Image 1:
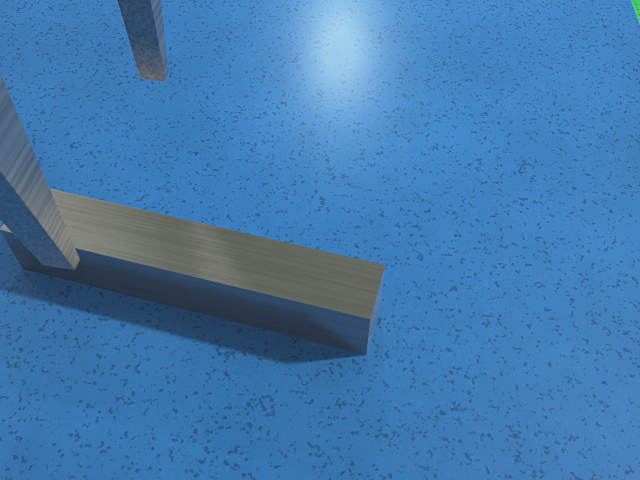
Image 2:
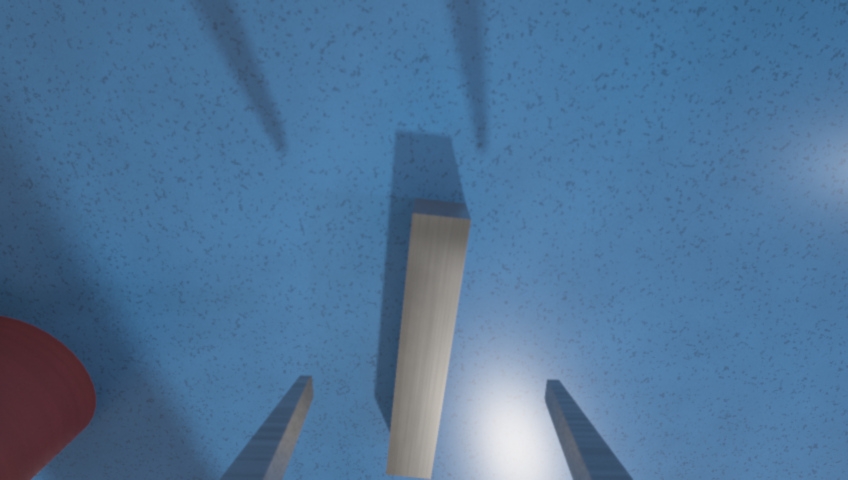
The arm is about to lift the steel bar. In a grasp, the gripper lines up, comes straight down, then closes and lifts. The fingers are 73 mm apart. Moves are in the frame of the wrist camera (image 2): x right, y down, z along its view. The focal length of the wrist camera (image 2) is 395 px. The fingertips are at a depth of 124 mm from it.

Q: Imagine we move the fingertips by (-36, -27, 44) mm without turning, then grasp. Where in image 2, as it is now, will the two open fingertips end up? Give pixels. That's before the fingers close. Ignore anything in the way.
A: (256, 284) and (427, 286)

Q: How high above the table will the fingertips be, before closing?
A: 8 mm

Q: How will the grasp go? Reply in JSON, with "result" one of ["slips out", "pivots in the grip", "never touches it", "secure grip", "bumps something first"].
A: {"result": "bumps something first"}
